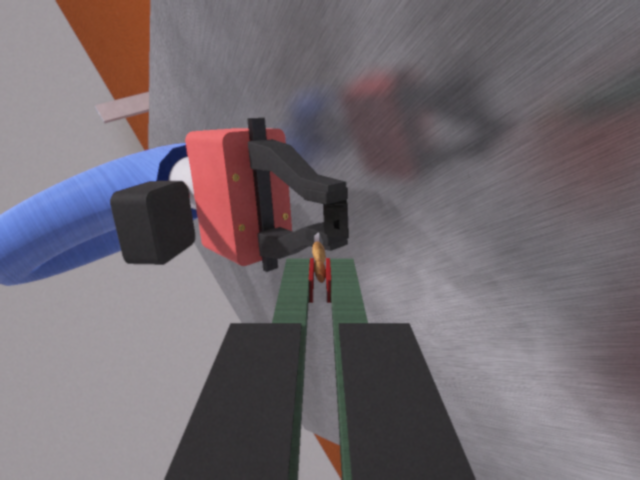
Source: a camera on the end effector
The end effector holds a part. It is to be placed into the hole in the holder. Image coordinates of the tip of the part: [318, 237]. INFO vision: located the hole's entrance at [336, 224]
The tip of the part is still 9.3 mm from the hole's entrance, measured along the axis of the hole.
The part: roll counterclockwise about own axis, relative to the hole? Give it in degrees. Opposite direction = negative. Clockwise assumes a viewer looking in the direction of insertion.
21
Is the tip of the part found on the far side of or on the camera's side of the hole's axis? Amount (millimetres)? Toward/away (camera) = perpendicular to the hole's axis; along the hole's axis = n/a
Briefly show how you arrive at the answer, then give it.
Tip at [318, 237], hole at [336, 224]
Gap along the axis ≈ 9.3 mm
Pushed straight in, it lands at [318, 231]
Its miss has a component of 5.9 px away from the camera
Scale that way ≈ 1.87 px/mm
Offset = 5.9 / 1.87 = 3.2 mm
=> far side, 3.2 mm
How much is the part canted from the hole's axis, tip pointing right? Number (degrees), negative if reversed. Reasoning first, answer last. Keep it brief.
Tip at [318, 237]
30 mm back along its center line: [319, 265]
If it were straight, that would be at [318, 260]
The difference has a component of 1.4 px right
At about 2.42 px/mm, that's 1.4 / 2.42 = 0.6 mm
Its tail end leans asin(0.6 / 30) = 1° that way, so its tip points left
=> -1
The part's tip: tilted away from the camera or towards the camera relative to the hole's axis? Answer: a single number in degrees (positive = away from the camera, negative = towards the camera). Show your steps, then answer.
Tip at [318, 237]
30 mm back along its center line: [319, 265]
If it were straight, that would be at [318, 260]
The difference has a component of 4.3 px away from the camera
At about 2.24 px/mm, that's 4.3 / 2.24 = 1.9 mm
Its tail end leans asin(1.9 / 30) = 4° that way, so its tip points towards the camera
=> -4
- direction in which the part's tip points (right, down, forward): [-0.02, -0.38, 0.92]
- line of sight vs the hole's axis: 17°
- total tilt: 4°
